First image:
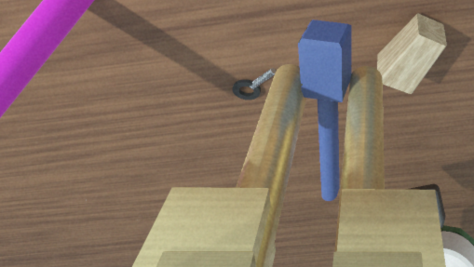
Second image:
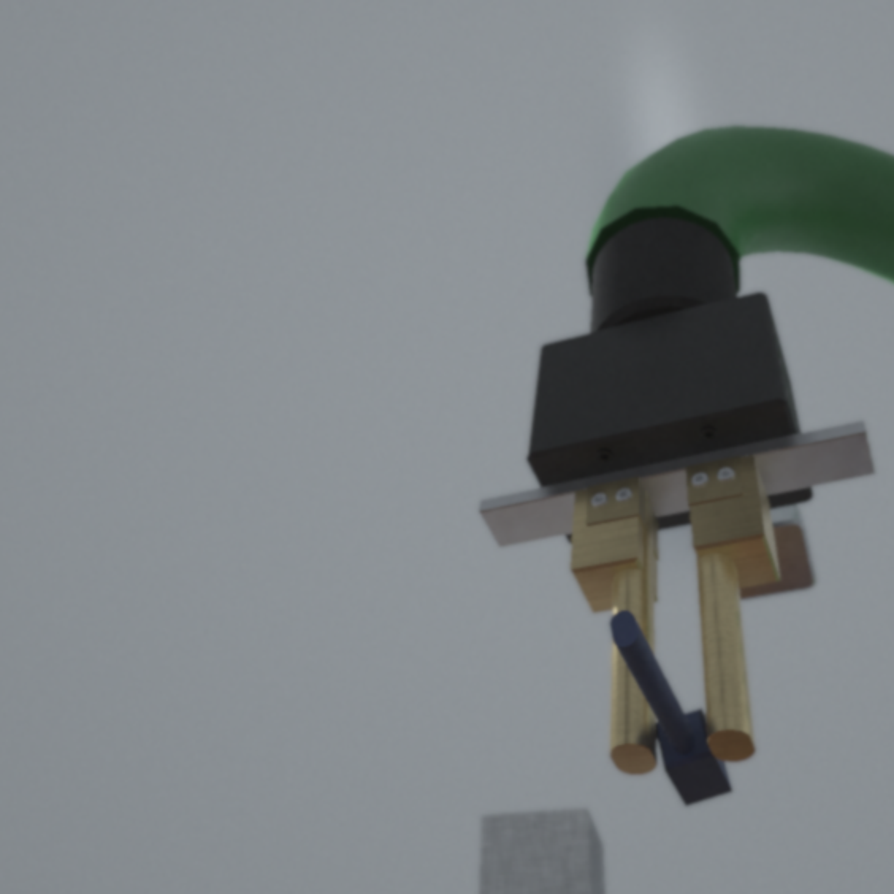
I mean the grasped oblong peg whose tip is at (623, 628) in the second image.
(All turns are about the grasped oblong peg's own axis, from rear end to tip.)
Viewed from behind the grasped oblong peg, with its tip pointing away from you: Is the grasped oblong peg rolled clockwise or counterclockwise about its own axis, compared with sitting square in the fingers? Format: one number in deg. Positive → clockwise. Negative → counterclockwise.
10
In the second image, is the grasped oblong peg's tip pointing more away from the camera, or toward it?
Toward
